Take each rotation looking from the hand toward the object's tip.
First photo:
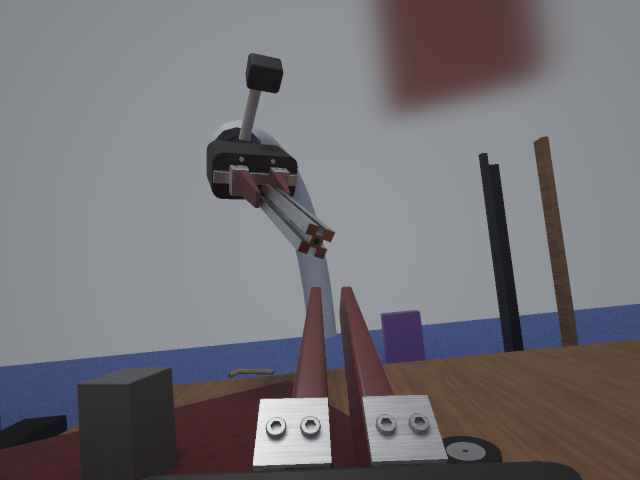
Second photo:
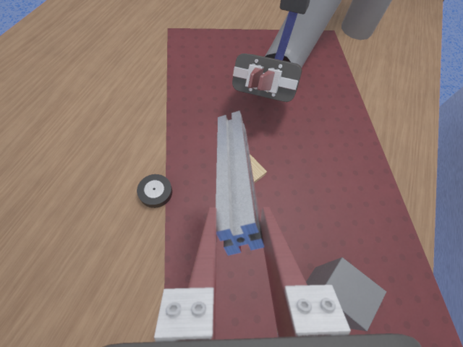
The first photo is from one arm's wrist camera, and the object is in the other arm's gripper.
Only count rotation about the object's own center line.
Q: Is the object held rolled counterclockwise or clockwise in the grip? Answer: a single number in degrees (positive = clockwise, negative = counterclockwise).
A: -19
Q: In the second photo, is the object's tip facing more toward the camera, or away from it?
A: away
